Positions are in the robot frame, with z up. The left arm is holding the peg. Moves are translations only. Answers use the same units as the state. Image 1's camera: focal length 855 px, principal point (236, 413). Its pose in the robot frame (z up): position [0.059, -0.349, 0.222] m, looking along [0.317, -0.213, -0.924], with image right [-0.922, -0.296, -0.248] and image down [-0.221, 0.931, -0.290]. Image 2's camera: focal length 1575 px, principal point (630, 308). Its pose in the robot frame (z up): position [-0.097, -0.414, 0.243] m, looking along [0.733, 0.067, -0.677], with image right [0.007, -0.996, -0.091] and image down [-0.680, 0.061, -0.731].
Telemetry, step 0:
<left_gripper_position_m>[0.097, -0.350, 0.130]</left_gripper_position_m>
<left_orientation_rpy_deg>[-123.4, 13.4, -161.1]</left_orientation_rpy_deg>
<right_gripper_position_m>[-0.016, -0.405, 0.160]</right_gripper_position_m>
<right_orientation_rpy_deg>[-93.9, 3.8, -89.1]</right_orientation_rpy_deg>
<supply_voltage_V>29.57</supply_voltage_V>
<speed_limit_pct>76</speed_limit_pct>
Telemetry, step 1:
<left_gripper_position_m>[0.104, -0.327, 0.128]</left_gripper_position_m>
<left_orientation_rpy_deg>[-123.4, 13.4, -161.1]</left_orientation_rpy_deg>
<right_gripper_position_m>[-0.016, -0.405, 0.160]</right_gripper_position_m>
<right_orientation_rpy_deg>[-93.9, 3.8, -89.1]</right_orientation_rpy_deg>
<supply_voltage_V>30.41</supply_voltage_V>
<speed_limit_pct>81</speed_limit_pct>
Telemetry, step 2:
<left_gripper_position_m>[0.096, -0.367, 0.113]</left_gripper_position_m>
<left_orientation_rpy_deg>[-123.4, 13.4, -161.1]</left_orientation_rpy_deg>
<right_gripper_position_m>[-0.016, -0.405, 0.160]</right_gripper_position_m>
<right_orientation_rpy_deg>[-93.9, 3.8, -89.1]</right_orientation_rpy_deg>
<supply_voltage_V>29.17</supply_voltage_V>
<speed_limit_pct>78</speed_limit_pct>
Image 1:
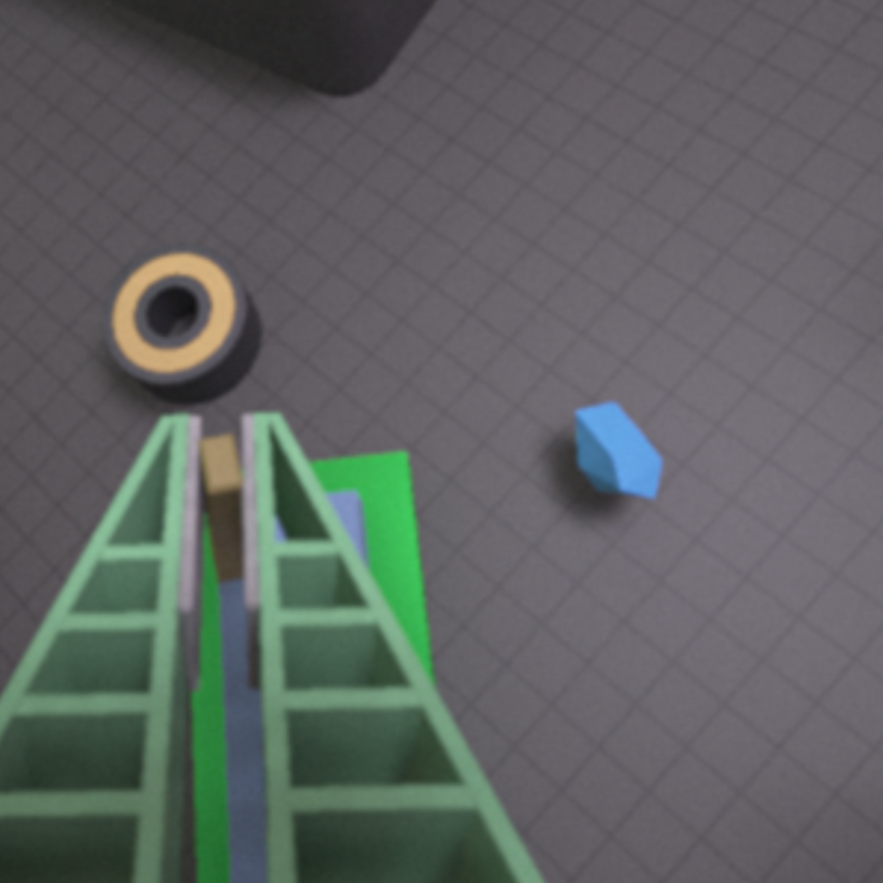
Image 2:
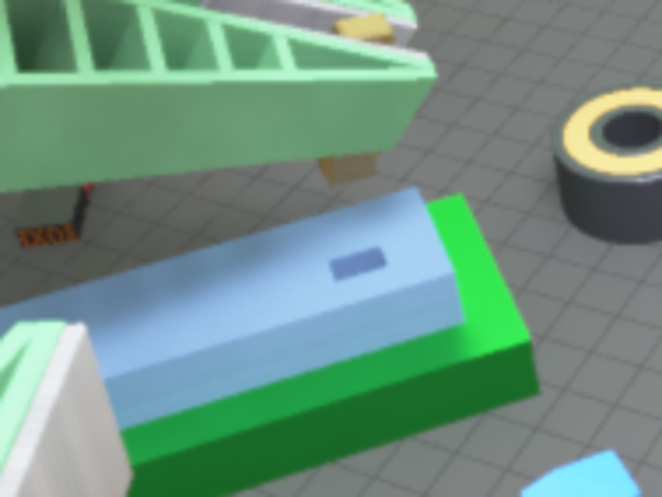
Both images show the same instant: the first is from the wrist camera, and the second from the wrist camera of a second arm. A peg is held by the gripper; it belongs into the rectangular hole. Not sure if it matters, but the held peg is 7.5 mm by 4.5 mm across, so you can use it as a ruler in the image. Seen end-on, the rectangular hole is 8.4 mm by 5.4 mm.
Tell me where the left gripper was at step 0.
[0.097, -0.350, 0.130]
